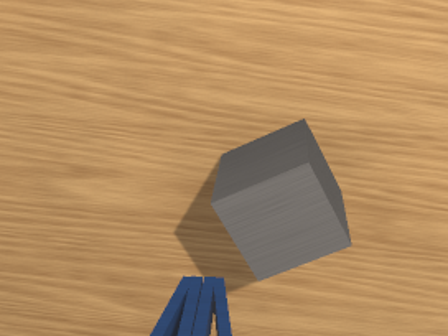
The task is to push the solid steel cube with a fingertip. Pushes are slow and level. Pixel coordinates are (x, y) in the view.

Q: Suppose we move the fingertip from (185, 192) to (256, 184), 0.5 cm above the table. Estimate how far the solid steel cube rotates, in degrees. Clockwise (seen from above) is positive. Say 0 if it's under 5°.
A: 0
